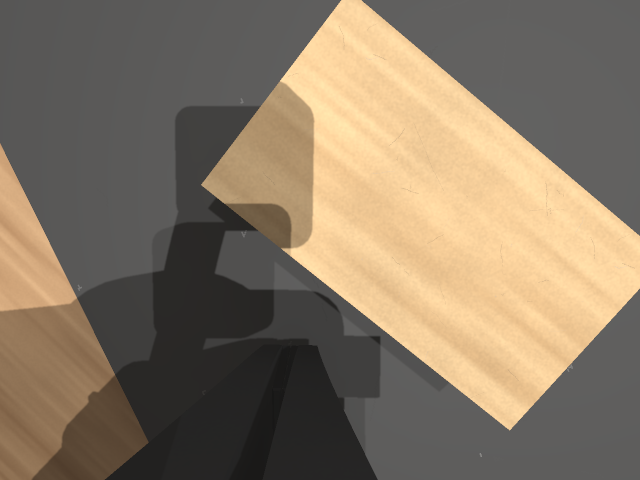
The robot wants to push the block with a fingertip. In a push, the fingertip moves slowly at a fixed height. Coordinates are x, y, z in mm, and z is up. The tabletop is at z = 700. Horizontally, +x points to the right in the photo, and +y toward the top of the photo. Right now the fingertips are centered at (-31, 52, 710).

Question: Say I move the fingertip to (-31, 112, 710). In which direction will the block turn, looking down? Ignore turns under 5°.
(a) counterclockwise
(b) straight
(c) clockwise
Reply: c
